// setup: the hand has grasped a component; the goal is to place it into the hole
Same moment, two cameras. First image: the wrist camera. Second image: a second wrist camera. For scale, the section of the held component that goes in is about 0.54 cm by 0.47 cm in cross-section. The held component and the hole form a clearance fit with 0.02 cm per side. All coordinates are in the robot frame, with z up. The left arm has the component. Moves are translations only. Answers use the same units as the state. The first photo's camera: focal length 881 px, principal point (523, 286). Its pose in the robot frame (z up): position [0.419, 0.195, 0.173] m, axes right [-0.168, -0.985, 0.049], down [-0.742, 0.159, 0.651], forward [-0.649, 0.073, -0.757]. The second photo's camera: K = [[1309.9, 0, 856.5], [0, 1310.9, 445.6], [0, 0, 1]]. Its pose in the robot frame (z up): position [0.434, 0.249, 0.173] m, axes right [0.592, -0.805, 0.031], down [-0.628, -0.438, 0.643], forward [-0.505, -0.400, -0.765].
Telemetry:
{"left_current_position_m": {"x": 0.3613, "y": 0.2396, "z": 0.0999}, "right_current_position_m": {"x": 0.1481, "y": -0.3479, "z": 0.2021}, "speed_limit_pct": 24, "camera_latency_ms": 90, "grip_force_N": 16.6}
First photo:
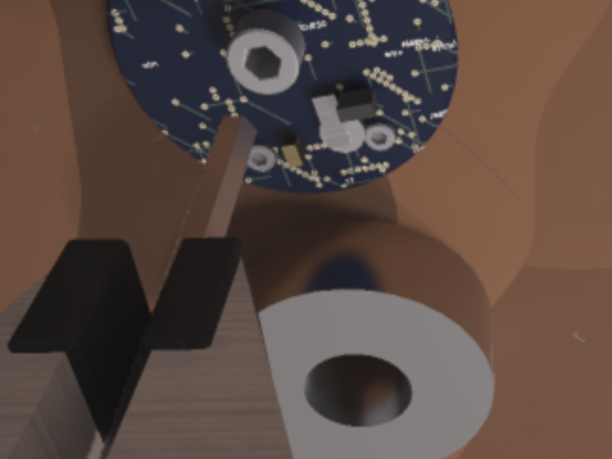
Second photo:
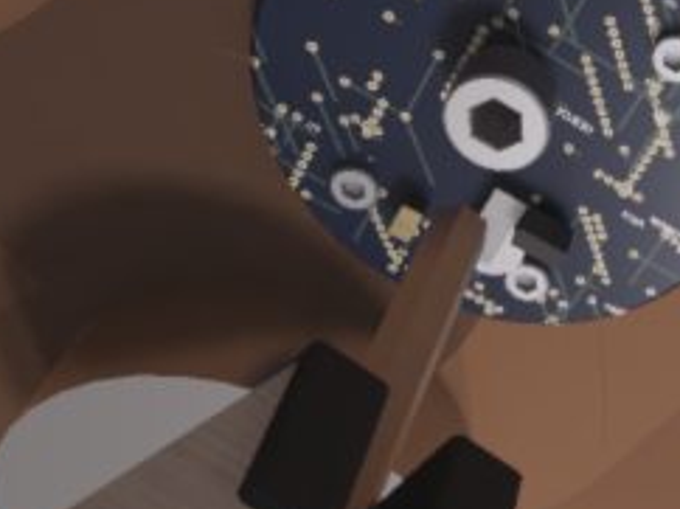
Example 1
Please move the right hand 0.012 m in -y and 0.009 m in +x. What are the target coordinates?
{"x": 0.1571, "y": -0.3599, "z": 0.2021}
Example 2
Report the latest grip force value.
16.6 N
